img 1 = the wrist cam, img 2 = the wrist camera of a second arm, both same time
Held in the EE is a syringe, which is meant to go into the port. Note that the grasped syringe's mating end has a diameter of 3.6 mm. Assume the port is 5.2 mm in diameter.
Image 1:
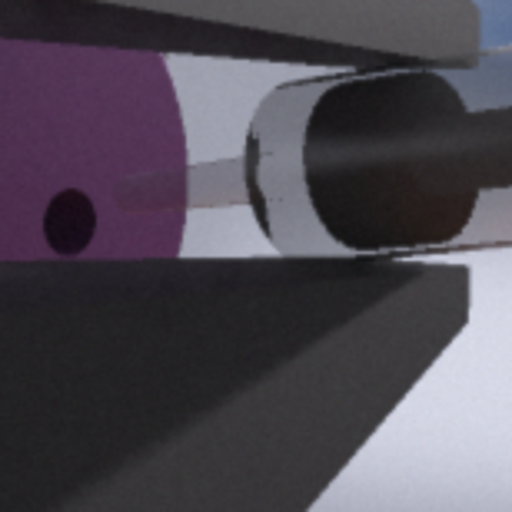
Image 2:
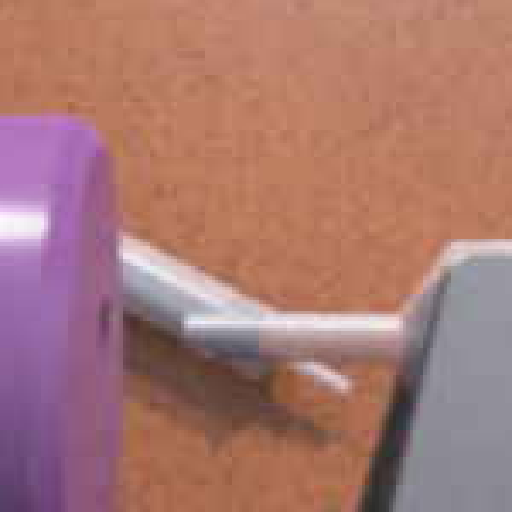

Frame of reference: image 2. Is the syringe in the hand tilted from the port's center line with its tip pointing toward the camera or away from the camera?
away

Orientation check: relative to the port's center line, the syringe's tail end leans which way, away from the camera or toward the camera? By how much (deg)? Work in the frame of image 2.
toward, 8°

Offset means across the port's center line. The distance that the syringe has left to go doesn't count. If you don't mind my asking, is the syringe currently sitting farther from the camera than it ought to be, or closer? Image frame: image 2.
closer

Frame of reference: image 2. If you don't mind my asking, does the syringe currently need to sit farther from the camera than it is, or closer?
farther

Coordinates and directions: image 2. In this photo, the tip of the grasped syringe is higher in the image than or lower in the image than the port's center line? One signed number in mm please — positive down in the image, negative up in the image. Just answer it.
-0.1

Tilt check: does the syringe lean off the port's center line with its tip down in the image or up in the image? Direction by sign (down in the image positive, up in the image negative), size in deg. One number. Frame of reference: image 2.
0
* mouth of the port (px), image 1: (70, 222)
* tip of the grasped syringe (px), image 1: (128, 195)
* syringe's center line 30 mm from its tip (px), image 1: (462, 153)
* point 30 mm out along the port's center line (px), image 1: (391, 243)
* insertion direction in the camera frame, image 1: [-0.87, -0.02, 0.49]
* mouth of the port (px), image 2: (104, 334)
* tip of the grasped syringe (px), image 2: (188, 335)
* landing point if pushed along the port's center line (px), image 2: (100, 333)
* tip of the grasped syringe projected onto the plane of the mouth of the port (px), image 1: (71, 192)

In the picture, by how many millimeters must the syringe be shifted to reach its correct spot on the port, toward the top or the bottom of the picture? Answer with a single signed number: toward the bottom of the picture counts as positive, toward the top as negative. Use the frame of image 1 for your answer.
+2.3 mm

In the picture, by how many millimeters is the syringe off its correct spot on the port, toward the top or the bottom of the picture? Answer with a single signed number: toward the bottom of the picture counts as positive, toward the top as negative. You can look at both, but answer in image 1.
-2.3 mm
